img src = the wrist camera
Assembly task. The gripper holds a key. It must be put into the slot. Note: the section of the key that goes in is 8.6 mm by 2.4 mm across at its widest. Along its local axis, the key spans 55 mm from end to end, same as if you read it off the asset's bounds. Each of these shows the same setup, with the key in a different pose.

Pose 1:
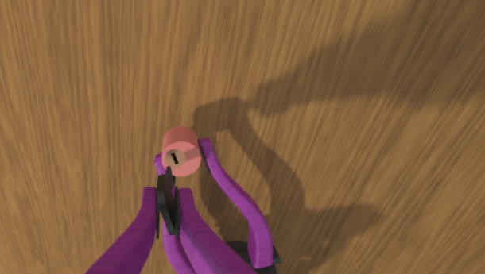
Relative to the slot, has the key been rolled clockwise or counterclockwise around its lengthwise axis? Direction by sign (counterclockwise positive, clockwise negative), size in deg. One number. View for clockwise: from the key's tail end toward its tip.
-6
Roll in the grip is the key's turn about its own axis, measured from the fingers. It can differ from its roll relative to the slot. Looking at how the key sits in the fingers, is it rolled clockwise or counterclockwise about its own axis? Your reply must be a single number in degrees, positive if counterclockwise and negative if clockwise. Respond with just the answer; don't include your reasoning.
19
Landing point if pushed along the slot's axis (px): (169, 160)

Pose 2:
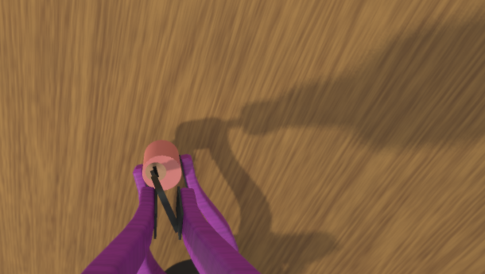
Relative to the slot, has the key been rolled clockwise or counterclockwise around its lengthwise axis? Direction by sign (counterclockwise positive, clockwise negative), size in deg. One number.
8
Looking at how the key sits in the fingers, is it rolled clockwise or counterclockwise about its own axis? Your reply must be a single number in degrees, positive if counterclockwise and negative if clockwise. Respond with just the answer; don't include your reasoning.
24
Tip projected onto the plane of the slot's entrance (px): (152, 168)

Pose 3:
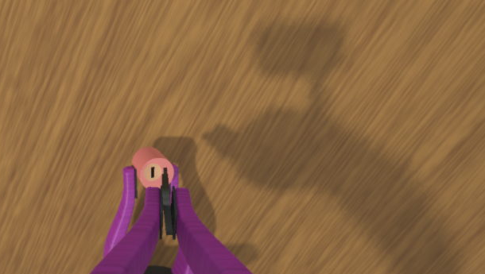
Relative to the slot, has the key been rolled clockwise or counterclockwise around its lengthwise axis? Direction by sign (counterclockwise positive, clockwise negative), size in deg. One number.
7
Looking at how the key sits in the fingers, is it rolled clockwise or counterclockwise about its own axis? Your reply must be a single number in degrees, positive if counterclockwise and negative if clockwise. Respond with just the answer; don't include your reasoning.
7
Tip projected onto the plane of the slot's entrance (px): (154, 156)

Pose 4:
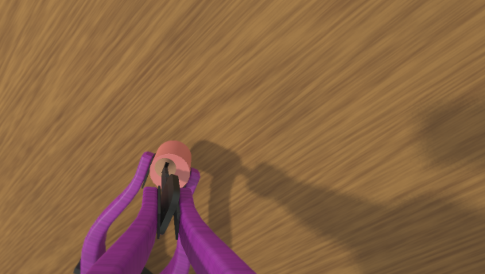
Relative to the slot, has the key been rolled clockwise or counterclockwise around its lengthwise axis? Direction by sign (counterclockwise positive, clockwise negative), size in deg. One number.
-1
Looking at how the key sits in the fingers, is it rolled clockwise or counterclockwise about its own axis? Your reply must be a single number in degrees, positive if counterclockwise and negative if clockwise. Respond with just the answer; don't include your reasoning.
-17
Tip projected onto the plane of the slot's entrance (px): (165, 168)

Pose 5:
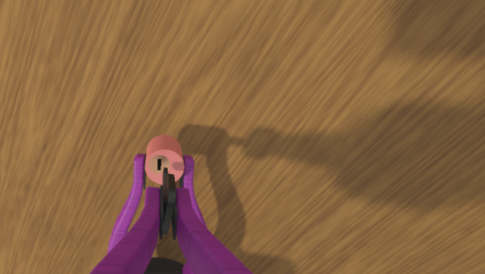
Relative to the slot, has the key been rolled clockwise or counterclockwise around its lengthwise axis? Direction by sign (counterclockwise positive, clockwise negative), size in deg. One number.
-8
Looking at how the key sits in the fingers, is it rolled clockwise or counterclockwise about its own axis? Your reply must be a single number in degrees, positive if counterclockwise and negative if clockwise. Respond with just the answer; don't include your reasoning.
-8
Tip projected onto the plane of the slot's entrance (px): (164, 164)

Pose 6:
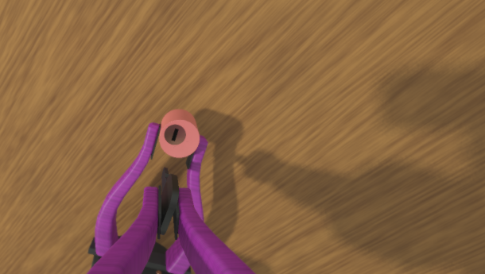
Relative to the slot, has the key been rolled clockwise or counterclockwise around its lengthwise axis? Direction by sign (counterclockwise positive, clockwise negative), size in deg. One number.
-2
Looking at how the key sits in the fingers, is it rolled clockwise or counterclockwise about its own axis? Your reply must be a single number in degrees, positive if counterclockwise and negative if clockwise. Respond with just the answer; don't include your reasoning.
-15
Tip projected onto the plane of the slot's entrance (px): (165, 161)

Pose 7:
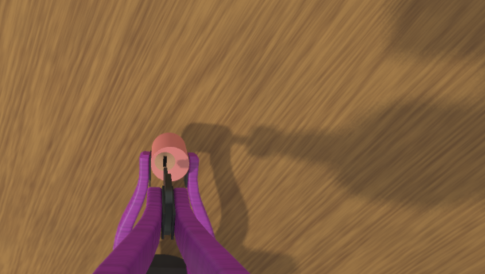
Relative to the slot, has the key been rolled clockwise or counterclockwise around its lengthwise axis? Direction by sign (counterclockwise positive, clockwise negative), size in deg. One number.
0
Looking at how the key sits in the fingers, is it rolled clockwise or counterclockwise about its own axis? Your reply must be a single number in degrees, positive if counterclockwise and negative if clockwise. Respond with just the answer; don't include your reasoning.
0
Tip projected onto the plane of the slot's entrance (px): (164, 161)

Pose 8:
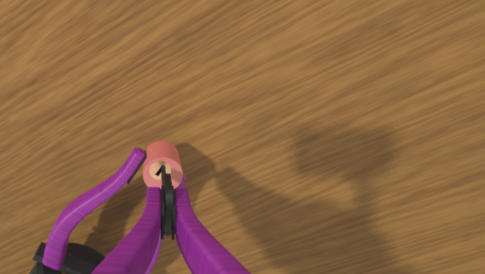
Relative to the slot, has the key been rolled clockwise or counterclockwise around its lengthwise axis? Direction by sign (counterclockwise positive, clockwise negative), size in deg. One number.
32
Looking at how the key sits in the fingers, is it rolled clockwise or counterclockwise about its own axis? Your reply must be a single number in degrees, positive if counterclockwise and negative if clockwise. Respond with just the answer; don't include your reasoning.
0
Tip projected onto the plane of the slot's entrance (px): (162, 166)
